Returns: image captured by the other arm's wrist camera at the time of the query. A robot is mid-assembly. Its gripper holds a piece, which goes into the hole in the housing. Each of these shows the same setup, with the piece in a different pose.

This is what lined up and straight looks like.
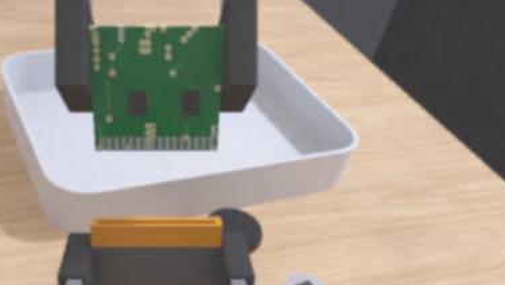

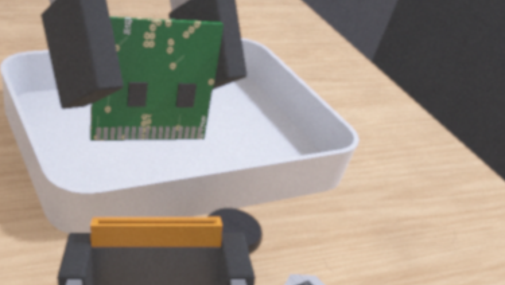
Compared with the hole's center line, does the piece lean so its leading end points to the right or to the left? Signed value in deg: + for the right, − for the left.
-6.0
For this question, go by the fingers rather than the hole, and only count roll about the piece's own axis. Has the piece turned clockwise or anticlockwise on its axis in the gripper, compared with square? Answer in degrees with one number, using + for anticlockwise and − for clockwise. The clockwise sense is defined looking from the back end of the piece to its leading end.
-17.4
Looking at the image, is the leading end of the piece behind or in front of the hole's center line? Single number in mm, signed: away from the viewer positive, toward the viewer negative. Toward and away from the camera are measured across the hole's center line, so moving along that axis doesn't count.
5.4
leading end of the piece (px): (148, 139)
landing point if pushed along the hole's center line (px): (149, 214)
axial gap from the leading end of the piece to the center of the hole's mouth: 23.2 mm

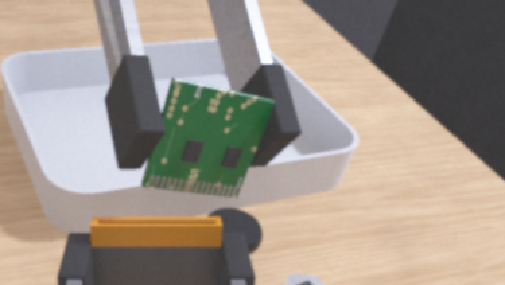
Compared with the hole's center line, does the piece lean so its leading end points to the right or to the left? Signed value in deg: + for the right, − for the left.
-16.3
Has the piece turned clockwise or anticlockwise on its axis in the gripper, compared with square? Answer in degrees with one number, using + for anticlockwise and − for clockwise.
0.6
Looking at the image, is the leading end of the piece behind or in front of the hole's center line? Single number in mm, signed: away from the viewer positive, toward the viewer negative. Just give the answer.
9.9
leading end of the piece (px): (190, 191)
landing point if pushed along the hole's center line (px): (190, 208)
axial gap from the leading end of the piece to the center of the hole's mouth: 5.7 mm
